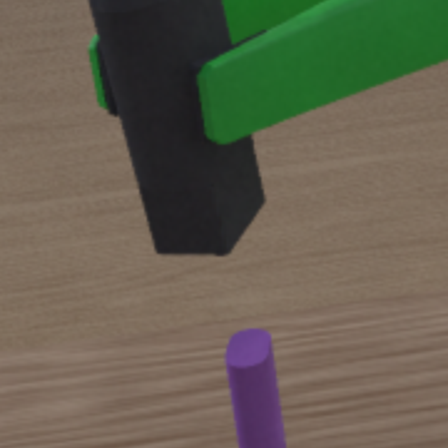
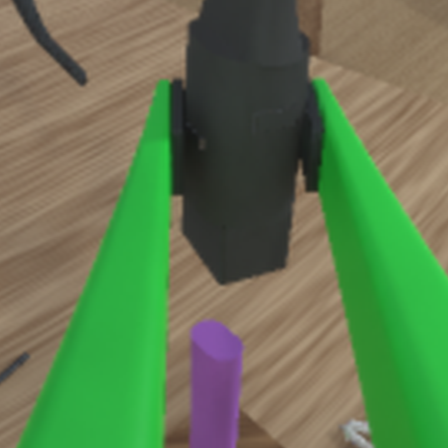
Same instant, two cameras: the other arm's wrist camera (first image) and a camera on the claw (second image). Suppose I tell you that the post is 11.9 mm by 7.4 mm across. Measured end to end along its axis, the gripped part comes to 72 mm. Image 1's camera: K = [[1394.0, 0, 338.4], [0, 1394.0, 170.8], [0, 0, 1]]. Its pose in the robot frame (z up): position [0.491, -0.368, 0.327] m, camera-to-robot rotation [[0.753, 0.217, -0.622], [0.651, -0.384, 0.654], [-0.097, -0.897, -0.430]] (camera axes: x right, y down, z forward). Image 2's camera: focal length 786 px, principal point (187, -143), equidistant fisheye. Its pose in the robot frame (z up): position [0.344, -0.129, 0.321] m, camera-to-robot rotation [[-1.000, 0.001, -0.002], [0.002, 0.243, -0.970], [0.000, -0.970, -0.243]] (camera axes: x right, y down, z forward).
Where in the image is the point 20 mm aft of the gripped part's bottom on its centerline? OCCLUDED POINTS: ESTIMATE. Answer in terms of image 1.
(185, 118)
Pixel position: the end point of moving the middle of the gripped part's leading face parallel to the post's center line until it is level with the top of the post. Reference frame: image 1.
(230, 348)
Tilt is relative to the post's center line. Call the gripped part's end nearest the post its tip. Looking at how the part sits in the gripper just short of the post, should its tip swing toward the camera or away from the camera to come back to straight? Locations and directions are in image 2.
Its tip should swing 4° away from the camera.
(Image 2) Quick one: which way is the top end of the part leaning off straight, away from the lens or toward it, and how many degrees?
Away from the lens, 4°
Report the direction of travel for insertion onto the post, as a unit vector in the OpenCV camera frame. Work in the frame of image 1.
[0.10, 0.90, 0.43]
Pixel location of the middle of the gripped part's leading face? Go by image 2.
(232, 249)
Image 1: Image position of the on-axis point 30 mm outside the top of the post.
(224, 190)
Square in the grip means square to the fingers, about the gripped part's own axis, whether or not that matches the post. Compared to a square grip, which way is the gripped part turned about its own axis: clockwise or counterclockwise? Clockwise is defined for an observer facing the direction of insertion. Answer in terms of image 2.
Counterclockwise
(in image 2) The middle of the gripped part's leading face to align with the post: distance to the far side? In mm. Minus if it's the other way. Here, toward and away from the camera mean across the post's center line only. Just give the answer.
-2.0
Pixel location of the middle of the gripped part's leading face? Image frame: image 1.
(212, 227)
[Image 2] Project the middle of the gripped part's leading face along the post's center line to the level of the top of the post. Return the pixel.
(228, 333)
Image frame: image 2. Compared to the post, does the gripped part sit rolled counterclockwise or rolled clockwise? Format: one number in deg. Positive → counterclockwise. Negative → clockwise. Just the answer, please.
-14
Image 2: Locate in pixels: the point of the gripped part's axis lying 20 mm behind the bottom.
(239, 158)
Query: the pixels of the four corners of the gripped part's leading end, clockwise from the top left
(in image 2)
(179, 230), (243, 216), (288, 268), (219, 287)
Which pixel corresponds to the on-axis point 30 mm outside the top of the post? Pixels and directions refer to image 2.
(220, 229)
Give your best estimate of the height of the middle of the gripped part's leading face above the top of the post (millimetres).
23.4 mm
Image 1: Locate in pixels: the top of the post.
(248, 347)
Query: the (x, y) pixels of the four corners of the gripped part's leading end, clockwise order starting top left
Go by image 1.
(196, 200), (268, 200), (228, 257), (154, 255)
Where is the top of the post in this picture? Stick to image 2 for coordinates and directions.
(216, 339)
